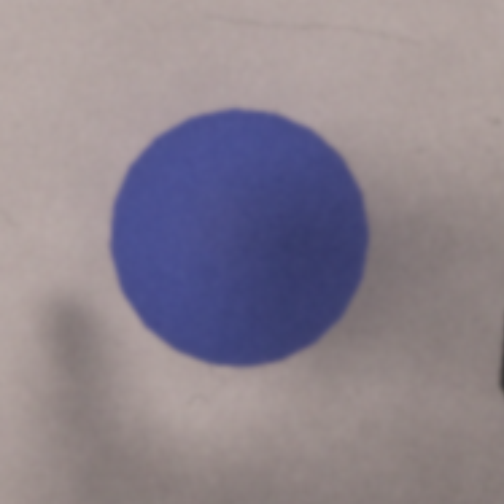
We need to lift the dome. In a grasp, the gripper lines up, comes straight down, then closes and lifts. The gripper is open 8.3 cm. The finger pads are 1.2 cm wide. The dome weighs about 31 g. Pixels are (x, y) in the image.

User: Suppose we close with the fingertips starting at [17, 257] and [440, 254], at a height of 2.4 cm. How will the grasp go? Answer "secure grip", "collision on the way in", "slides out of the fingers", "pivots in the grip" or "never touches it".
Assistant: slides out of the fingers
